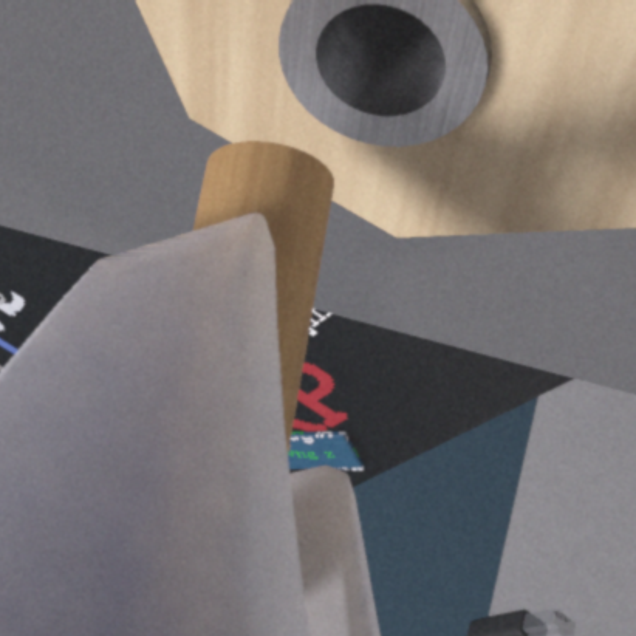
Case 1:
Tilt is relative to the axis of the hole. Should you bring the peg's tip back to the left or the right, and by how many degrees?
The right, 12°

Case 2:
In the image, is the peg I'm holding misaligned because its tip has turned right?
No

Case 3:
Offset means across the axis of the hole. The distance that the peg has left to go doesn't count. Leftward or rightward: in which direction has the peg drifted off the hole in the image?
Leftward

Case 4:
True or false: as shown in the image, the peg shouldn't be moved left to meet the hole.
True

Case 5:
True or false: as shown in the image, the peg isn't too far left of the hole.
False

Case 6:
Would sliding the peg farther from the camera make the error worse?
Yes

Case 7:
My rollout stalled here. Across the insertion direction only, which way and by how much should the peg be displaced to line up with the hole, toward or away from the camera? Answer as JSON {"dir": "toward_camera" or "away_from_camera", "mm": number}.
{"dir": "toward_camera", "mm": 5.8}

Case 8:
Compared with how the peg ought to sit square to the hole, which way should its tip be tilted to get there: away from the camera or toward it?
Away from the camera

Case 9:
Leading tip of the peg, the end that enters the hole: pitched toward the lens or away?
Toward the lens
